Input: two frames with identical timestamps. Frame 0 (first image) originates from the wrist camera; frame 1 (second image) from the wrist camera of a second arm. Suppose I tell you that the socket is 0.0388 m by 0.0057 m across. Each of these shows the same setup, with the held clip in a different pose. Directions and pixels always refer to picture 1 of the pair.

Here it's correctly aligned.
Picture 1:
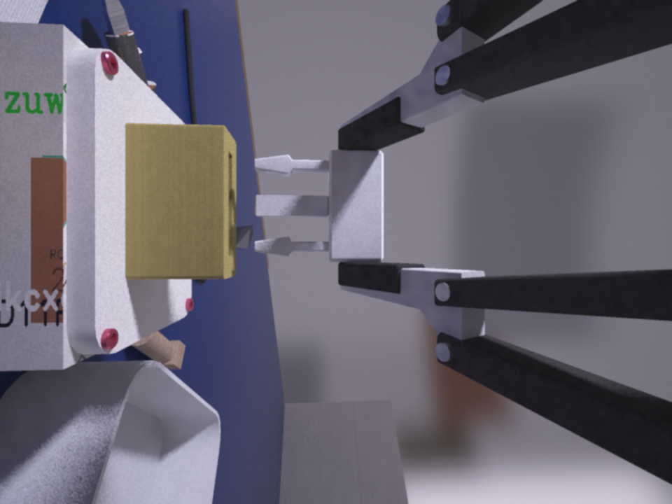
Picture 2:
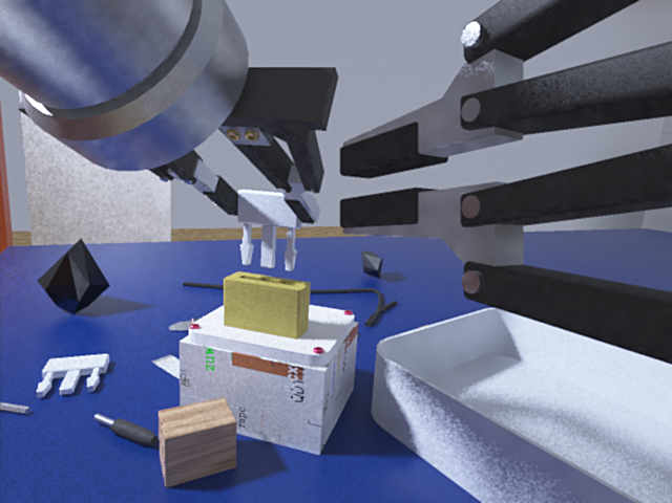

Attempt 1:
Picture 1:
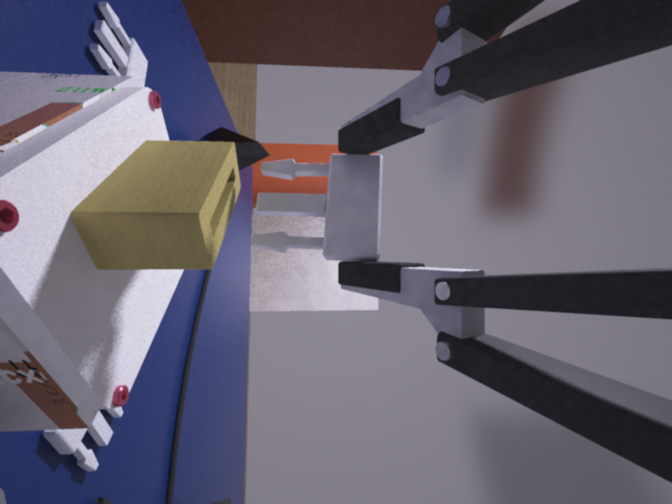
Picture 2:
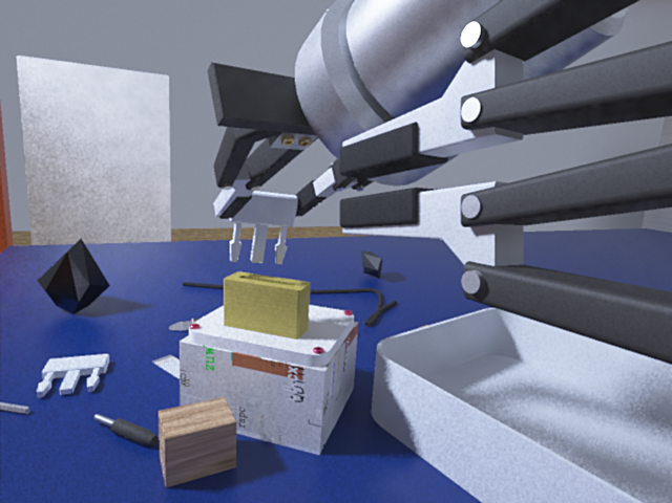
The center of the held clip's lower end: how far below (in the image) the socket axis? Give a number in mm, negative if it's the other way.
2

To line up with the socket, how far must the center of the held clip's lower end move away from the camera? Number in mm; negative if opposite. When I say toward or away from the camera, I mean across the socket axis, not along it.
-16

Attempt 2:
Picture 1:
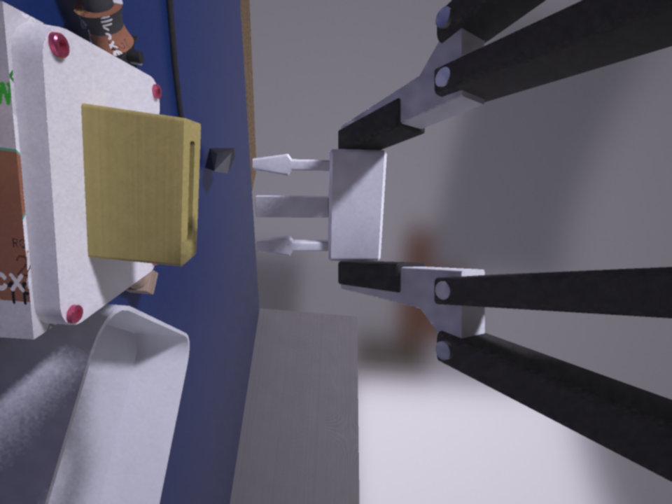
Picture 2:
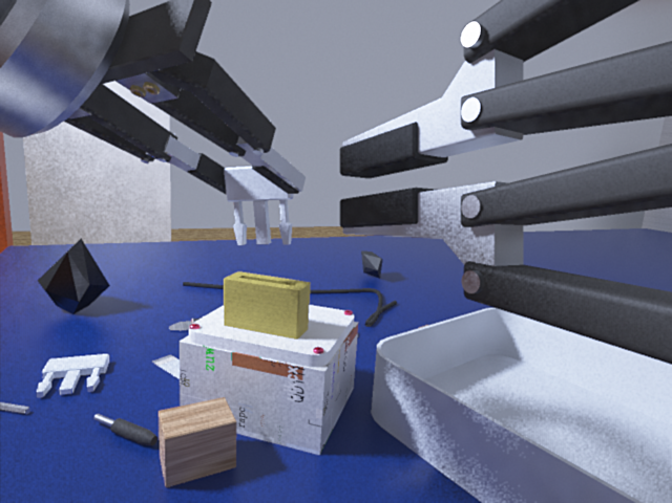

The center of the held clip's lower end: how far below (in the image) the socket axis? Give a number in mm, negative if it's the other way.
2

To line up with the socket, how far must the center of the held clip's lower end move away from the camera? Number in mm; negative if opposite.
7
